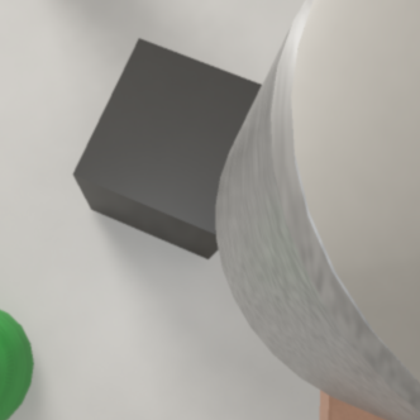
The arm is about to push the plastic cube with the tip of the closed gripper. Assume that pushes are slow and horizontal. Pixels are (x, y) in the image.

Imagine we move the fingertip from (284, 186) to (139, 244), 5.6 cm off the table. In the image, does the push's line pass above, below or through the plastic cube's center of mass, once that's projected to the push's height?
Below it

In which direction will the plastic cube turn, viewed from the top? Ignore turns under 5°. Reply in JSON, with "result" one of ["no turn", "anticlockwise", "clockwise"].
{"result": "clockwise"}
